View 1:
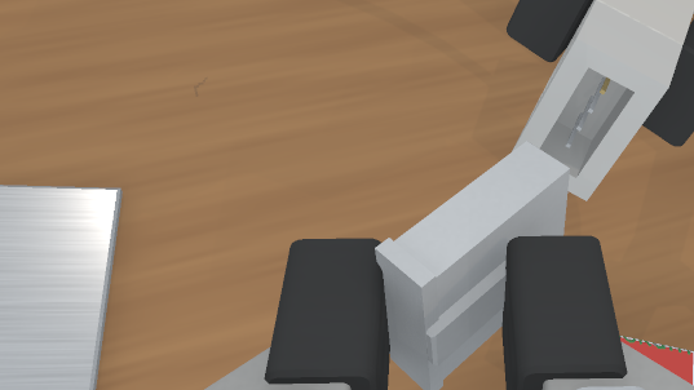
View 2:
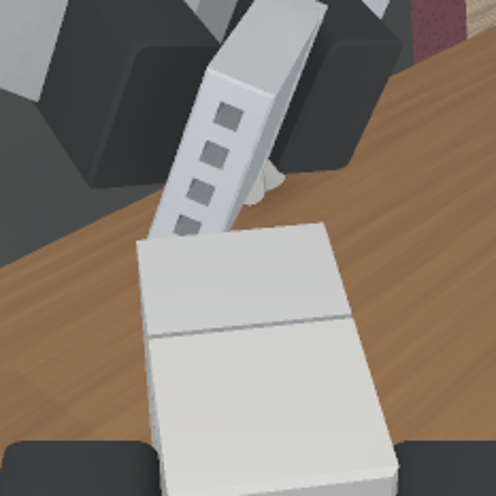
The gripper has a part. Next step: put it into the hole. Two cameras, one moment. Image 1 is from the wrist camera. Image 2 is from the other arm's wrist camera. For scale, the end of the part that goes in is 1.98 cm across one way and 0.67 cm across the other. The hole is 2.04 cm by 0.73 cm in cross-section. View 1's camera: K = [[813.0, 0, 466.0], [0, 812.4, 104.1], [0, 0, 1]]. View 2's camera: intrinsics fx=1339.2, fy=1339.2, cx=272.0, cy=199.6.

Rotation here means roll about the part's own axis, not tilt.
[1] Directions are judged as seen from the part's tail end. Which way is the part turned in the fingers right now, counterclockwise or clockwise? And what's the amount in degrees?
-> Counterclockwise, 2°
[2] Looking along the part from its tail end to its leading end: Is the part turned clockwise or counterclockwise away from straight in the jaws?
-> Counterclockwise
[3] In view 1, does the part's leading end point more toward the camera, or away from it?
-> Away
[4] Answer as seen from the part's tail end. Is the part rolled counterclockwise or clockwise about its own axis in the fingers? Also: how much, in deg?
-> Counterclockwise, 2°
